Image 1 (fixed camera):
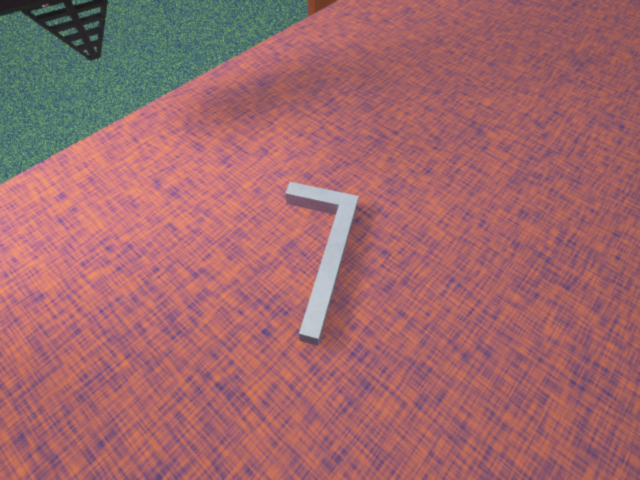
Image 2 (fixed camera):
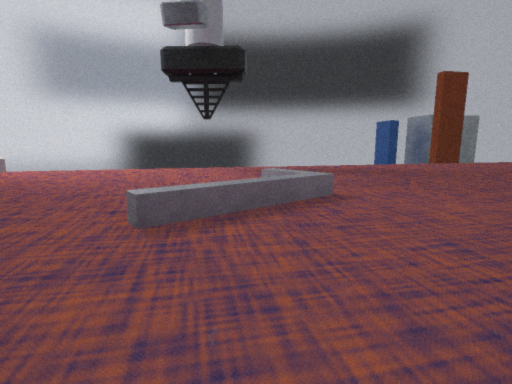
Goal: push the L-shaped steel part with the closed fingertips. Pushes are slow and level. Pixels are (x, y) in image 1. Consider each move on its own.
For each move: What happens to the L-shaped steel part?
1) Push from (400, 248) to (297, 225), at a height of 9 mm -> It slides, and turns counterclockwise by about 30° (seen from above).
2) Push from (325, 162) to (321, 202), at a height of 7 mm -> It slides along with almost no turn.
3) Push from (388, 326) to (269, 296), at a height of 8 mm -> It slides, and turns clockwise by about 30° (seen from above).
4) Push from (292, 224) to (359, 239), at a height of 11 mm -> It slides, and turns clockwise by about 20° (seen from above).
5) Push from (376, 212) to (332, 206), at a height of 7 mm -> It slides, and turns counterclockwise by about 20° (seen from above).
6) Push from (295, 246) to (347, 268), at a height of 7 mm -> It slides, and turns counterclockwise by about 15° (seen from above).
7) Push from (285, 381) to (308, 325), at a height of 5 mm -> It slides along with almost no turn.
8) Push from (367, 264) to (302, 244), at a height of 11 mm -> It slides, and turns clockwise by about 30° (seen from above).
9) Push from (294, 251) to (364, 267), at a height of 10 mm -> It slides, and turns counterclockwise by about 25° (seen from above).
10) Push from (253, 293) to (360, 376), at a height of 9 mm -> It slides, and turns counterclockwise by about 15° (seen from above).
